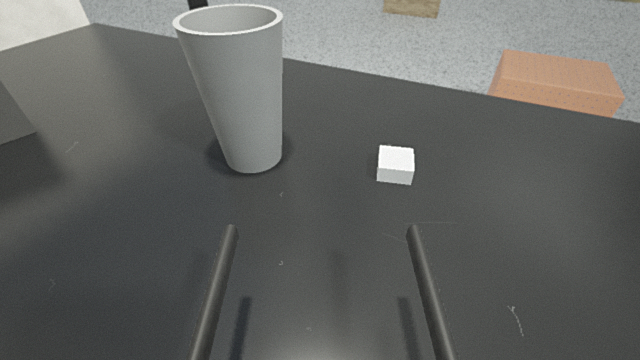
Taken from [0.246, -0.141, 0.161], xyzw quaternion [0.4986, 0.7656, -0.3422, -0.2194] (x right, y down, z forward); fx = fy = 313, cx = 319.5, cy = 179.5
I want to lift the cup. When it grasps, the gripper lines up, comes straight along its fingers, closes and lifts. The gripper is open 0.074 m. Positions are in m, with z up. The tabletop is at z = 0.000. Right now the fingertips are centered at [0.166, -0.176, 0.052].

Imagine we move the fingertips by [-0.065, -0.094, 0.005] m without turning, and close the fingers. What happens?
It slips out as the fingers close.
